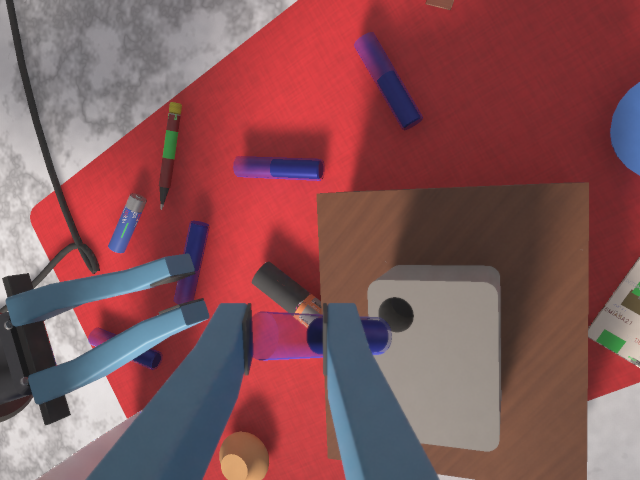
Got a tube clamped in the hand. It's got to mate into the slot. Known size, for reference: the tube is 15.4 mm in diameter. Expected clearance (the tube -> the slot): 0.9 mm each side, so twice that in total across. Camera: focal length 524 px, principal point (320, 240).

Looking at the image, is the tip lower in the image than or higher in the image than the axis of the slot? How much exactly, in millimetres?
Lower, 0.2 mm
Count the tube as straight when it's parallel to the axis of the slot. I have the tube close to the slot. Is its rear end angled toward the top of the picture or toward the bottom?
Top
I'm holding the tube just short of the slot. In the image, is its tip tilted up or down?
Down
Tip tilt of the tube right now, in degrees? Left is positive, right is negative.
-21°
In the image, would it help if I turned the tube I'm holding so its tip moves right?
No
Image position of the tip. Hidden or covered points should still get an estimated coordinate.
(377, 335)
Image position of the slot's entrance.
(395, 314)
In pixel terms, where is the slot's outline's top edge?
(396, 297)
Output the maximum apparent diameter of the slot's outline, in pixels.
37 px
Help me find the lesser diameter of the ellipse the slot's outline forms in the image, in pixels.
34 px
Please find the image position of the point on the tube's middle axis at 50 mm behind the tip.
(296, 335)
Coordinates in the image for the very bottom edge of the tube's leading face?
(375, 352)
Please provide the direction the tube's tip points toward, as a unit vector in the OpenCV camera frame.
[0.64, 0.14, 0.75]
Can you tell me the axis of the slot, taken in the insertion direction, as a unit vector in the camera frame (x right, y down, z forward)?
[0.34, -0.10, 0.93]
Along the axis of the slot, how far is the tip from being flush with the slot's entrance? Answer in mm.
36.1 mm
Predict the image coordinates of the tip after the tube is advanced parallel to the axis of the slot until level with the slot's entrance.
(395, 315)
